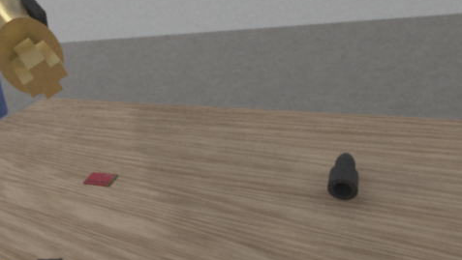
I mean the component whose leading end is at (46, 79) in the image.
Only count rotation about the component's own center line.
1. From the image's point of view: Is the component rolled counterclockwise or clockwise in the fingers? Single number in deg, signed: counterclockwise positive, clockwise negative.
+20
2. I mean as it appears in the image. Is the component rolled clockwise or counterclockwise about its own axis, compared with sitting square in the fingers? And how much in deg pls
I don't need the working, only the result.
Counterclockwise, 20°
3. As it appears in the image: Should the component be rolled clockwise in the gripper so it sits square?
Yes
